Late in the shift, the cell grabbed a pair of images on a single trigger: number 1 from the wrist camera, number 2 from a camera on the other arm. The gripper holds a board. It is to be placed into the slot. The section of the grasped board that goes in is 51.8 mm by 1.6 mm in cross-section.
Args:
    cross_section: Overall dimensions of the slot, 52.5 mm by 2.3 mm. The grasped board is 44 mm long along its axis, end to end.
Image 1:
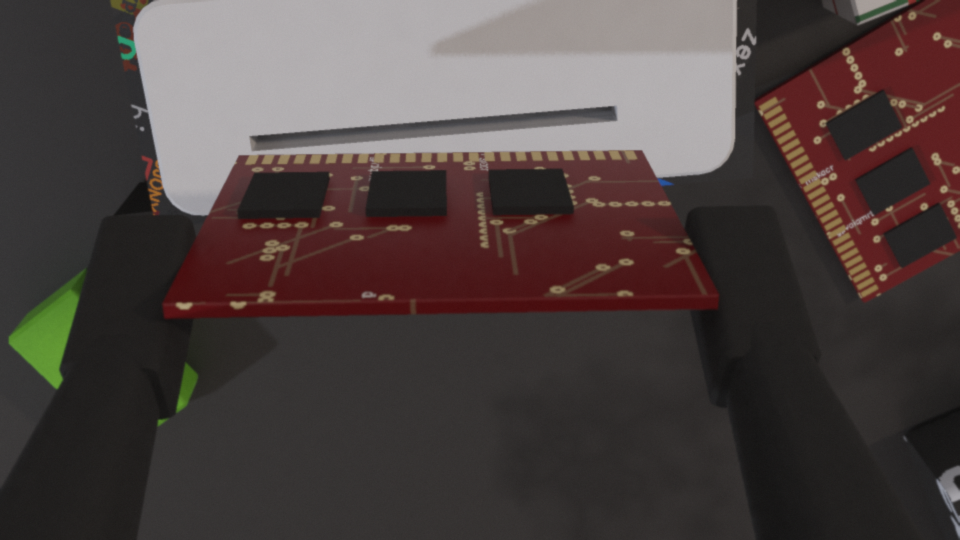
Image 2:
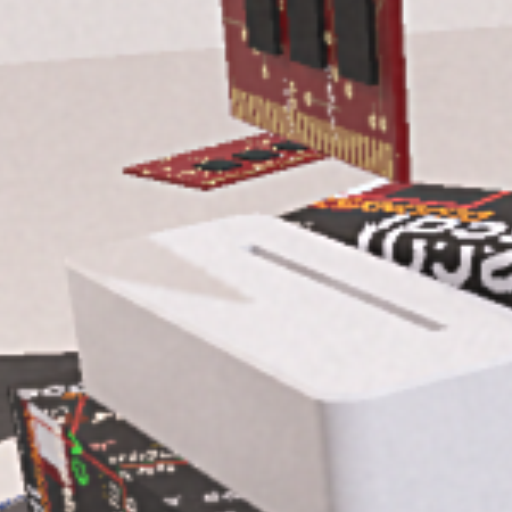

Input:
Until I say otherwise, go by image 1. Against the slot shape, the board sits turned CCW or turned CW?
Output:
CW

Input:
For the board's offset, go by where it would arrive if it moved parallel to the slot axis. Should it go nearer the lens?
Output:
No

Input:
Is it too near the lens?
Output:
Yes

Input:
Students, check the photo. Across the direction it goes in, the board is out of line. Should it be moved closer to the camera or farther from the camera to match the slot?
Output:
Farther

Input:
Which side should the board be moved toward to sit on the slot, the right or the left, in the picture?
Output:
left

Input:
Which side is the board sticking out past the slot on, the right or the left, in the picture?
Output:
right

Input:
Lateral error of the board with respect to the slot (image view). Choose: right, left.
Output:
Right
